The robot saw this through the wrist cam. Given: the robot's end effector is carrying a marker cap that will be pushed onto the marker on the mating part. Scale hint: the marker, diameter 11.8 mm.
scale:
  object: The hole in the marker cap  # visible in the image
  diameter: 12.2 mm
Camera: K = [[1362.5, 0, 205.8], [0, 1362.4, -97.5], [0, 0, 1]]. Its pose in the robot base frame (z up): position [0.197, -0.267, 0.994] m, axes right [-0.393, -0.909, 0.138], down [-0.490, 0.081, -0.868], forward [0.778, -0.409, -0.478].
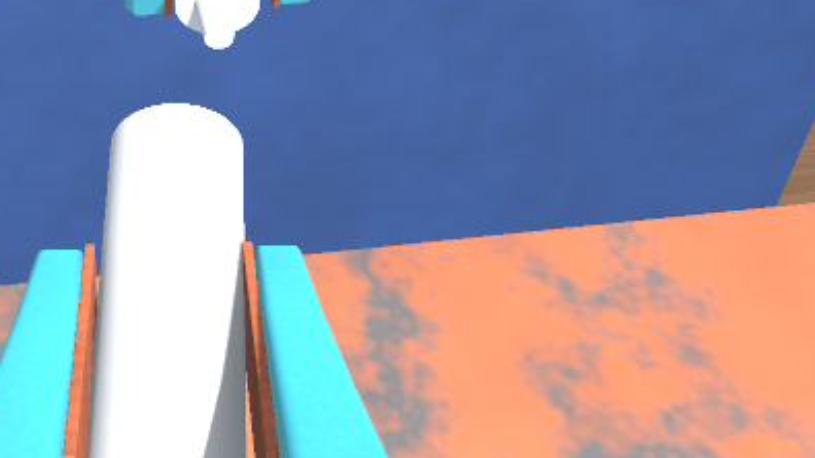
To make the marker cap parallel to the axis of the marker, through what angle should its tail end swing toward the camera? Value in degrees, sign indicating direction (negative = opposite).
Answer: 0
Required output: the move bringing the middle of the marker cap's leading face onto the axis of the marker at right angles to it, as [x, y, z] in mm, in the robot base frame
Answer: [-2.2, -4.6, 2.6]
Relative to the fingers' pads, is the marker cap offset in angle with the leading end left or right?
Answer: right
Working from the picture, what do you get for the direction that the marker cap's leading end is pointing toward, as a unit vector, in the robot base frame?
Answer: [0.90, -0.38, 0.20]
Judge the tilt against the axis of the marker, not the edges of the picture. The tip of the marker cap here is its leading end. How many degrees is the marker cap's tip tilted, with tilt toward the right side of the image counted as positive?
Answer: 2°
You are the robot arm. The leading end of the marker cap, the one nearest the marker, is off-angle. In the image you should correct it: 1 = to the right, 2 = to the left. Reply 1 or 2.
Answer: 2
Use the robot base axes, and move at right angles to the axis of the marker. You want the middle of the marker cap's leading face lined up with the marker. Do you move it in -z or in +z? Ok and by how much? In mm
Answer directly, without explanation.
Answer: +z, 3 mm
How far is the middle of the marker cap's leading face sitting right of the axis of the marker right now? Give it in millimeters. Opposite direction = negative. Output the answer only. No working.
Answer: -5
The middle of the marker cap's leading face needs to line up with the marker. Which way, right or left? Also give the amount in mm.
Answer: right, 5 mm
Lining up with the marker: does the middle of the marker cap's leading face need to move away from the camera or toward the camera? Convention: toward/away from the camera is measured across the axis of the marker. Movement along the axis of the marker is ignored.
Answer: toward
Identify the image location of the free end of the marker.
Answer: (218, 38)
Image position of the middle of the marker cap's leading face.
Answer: (177, 145)
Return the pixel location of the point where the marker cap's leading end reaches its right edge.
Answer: (243, 145)
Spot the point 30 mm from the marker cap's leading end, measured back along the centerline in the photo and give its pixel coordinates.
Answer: (168, 385)
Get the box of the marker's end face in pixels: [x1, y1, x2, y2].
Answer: [204, 28, 233, 48]
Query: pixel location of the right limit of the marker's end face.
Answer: (233, 38)
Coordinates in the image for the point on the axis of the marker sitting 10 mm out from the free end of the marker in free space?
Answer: (222, 100)
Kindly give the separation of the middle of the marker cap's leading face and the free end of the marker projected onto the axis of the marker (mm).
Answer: 15 mm
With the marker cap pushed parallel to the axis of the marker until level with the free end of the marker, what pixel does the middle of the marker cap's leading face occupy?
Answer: (175, 50)
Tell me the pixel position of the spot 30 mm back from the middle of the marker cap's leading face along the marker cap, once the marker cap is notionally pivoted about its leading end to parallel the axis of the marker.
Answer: (181, 385)
